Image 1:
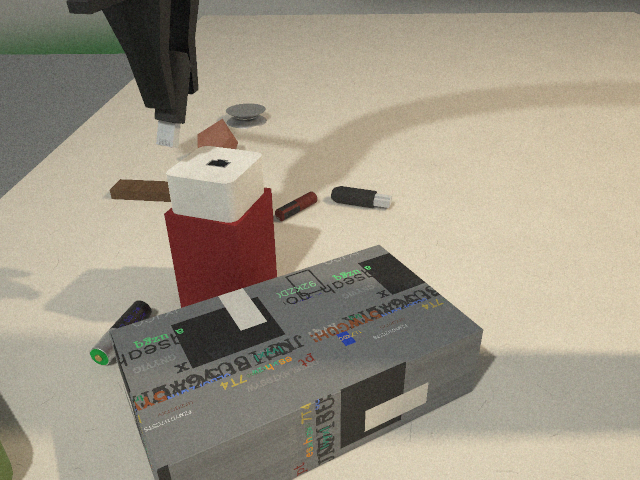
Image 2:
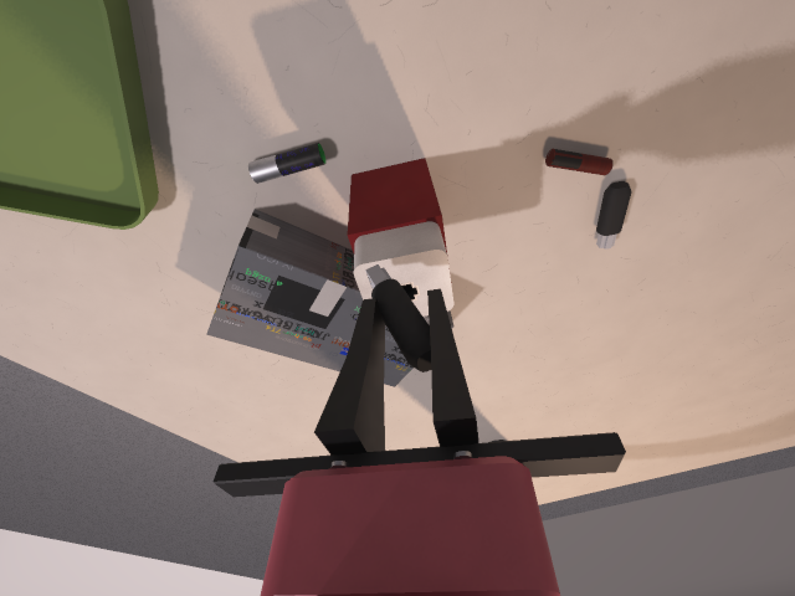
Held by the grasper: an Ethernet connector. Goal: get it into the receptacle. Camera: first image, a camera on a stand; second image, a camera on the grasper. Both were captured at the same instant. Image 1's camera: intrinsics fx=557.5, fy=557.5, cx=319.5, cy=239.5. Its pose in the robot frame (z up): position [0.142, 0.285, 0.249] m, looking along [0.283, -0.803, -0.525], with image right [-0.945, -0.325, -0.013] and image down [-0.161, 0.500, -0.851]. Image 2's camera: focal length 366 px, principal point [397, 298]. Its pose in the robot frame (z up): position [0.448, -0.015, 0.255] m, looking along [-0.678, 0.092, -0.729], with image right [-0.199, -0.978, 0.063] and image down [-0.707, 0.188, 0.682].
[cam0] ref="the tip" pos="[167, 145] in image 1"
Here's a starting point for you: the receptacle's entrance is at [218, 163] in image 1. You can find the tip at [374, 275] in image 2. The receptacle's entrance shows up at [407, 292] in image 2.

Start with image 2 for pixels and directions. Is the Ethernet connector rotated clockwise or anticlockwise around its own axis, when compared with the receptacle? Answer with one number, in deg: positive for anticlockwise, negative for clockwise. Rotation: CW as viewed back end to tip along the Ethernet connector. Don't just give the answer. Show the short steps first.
Across its tip, its midline runs from [366, 279] to [382, 271]
Matched to the receptacle, that would run from [366, 279] to [382, 271]
So it's rolled about 0°
Final answer: 0

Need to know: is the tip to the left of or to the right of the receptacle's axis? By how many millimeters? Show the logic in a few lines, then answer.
Tip at [374, 275], receptacle at [407, 292]
Gap along the axis ≈ 13.4 mm
Pushed straight in, it lands at [374, 258]
Its miss has a component of 30.3 px to the left
Scale that way ≈ 1.89 px/mm
Offset = 30.3 / 1.89 = 16.0 mm
Final answer: Left, 16.0 mm

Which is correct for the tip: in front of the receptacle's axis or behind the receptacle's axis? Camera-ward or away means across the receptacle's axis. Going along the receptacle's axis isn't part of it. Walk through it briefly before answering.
Image 2: tip at [374, 275], receptacle at [407, 292]
Image 1: tip at [167, 145], receptacle at [218, 163]
Let g be the gap along the axis, d the offset away from image 2's camera, and s the offset to the right in image 2
s ≈ -16.1 mm
In image 2 it looks -10.1 mm out along the axis: 0.68 g + 0.74 d + 0.04 s = -10.1
In image 1 it looks 13.7 mm out along the axis: 0.92 g - 0.25 d + 0.31 s = 13.7
Solving: g = 13.5 mm, d = -25.2 mm
Final answer: In front

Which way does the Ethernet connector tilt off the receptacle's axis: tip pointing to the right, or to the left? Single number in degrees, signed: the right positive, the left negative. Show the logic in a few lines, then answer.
Tip at [374, 275]
50 mm back along its center line: [421, 349]
If it were straight, that would be at [376, 359]
The difference has a component of 45.9 px to the right
At about 2.6 px/mm, that's 45.9 / 2.6 = 17.7 mm
Its back end leans asin(17.7 / 50) = 21° that way, so its tip points to the left
Final answer: -21
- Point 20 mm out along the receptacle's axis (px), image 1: [214, 133]
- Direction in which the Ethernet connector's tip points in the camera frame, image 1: [-0.16, 0.96, 0.23]
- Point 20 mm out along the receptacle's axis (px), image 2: [410, 318]
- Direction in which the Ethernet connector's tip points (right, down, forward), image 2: [-0.41, -0.62, 0.67]
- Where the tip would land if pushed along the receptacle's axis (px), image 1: [170, 165]

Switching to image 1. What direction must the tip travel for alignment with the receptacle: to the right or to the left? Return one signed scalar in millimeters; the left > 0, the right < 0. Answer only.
-29.5

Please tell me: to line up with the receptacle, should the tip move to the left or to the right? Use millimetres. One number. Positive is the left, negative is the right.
-29.5
